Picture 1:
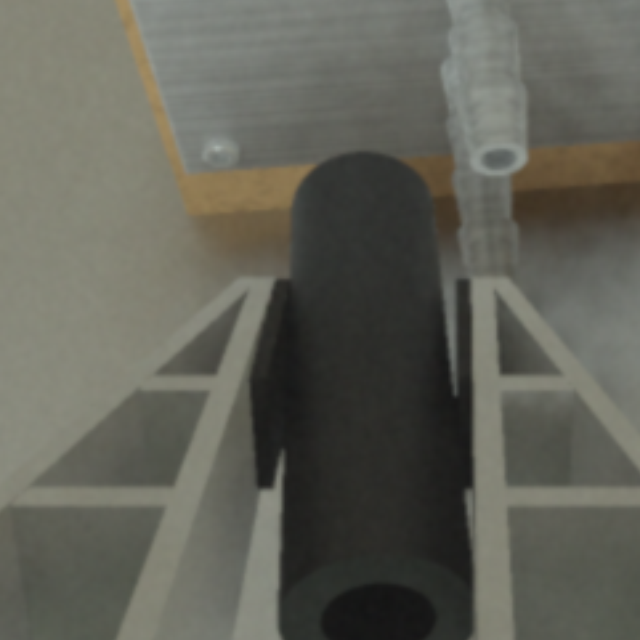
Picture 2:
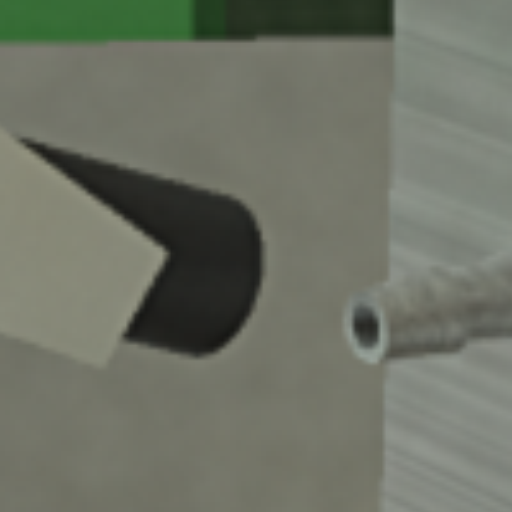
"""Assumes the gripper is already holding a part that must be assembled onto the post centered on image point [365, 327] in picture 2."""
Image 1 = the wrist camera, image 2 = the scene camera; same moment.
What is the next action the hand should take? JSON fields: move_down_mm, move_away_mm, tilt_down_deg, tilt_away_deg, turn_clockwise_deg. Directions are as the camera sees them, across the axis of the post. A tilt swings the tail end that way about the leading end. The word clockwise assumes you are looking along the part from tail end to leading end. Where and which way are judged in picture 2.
{"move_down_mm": 6.0, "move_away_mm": -11.1, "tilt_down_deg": 20, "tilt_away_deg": 9, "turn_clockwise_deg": 0}
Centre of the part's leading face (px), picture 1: [362, 208]
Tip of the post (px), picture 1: [498, 159]
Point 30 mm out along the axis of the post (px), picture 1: [537, 473]
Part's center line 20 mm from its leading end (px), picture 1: [368, 364]
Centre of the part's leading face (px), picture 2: [211, 276]
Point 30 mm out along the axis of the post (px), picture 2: [18, 402]
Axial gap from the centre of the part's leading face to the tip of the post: 5 mm
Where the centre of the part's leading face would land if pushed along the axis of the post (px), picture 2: [266, 265]
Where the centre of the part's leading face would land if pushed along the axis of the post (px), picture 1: [360, 161]
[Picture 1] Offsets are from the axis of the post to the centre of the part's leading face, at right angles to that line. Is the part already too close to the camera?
Yes
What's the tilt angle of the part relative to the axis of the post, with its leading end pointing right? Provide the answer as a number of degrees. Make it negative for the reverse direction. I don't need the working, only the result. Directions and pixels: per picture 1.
-1
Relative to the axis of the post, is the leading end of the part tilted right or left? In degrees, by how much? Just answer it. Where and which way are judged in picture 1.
1° left
